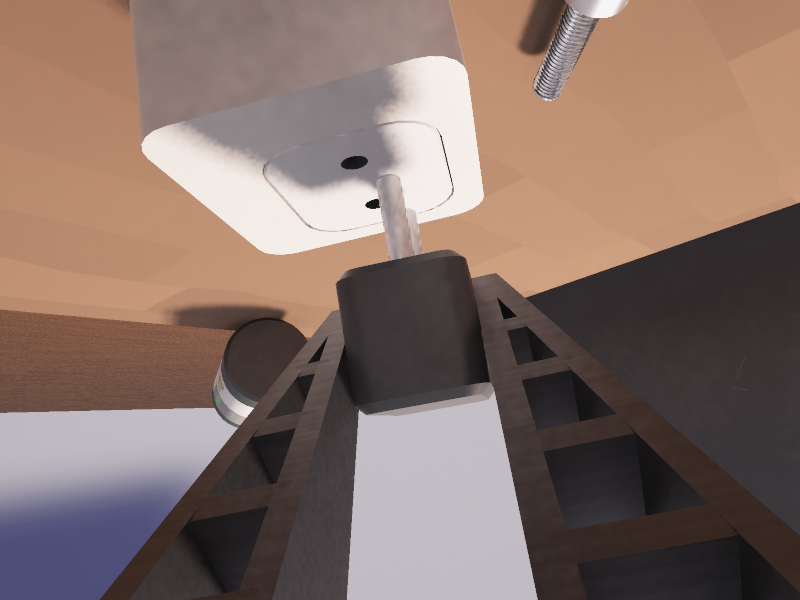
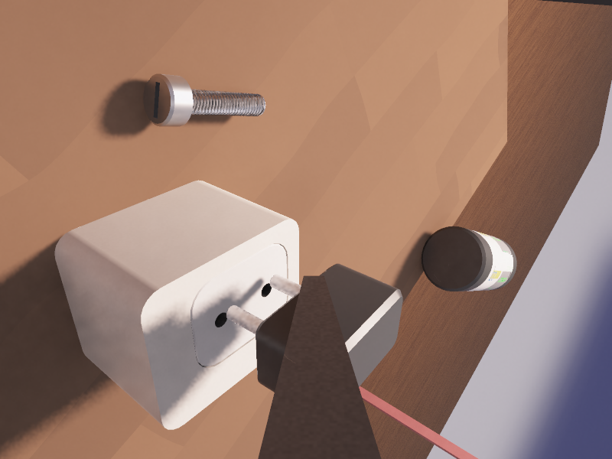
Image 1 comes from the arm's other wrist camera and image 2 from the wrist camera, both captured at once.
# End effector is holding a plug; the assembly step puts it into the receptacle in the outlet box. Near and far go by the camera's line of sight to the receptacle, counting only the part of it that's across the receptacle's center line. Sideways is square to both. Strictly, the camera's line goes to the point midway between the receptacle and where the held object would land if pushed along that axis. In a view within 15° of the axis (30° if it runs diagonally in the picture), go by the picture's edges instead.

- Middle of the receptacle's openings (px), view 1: (366, 184)
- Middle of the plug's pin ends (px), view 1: (396, 195)
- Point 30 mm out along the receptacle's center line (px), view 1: (394, 336)
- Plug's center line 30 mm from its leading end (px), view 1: (424, 351)
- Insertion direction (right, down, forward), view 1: [-0.18, -0.95, 0.26]
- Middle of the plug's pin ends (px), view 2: (252, 295)
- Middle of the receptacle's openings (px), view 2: (244, 304)
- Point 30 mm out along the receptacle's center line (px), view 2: (320, 349)
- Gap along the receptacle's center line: 3.5 mm
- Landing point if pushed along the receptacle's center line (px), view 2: (244, 290)
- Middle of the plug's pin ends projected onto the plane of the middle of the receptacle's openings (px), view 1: (393, 178)
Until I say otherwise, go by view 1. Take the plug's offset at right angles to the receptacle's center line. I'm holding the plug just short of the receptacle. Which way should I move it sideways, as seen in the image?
Left.
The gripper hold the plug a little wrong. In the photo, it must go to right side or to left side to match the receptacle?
Left side
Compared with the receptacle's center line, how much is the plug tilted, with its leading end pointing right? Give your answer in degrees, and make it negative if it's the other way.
1
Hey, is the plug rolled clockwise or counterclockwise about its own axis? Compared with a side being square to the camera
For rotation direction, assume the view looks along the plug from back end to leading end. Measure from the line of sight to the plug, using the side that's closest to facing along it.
Counterclockwise
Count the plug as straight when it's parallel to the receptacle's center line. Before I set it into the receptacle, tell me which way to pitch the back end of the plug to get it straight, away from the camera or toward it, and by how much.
Toward the camera by 4°
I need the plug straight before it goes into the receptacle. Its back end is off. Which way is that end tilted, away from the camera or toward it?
Away from the camera.
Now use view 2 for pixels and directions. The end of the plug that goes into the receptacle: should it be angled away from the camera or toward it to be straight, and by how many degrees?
Away from the camera, 3°
